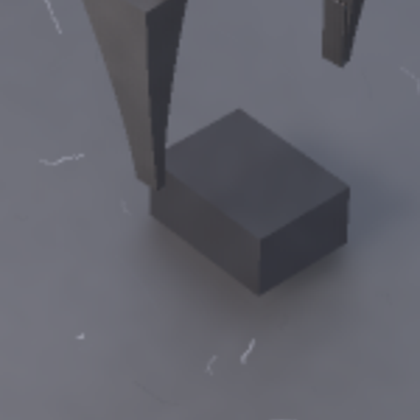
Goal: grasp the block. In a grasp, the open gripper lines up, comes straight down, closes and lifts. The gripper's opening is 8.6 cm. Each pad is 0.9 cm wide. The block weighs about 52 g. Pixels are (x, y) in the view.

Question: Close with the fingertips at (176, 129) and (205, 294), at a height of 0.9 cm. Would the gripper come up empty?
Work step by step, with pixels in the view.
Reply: Way in: clear.
The fingers overlap it by 1.6 cm from their tips.
They meet a corner or a slope.
That's too steep for friction to hold.
Answer: Yes
